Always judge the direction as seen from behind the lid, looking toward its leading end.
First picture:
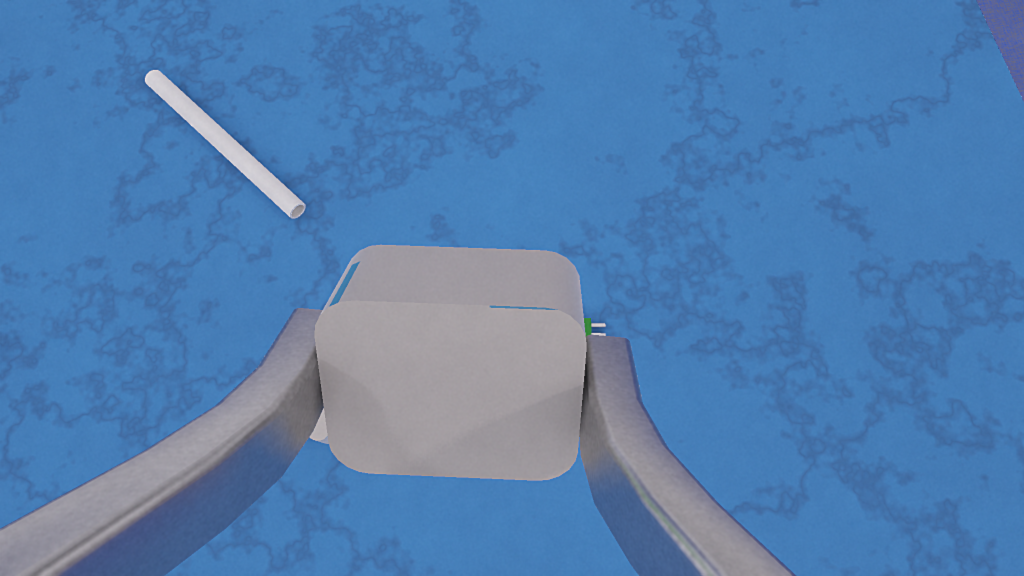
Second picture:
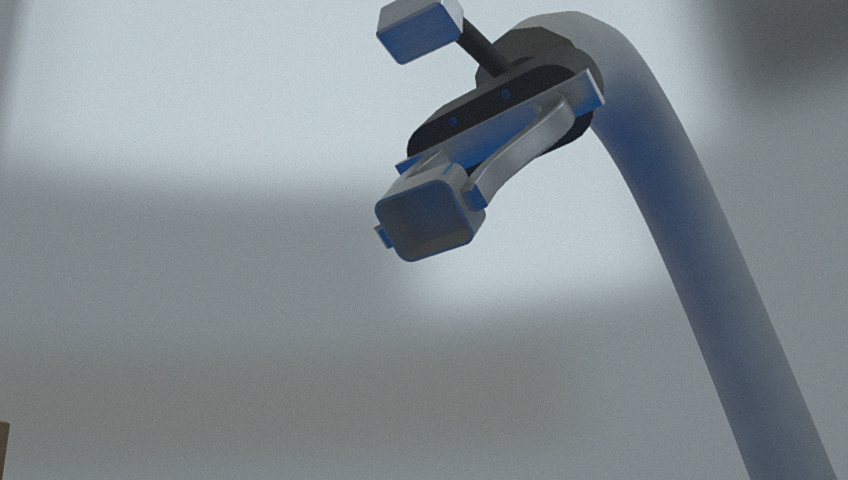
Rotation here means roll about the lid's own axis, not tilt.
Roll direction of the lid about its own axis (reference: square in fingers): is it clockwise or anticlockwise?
anticlockwise
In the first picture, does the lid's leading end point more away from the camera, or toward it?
away
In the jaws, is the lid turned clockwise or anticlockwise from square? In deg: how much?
anticlockwise, 4°
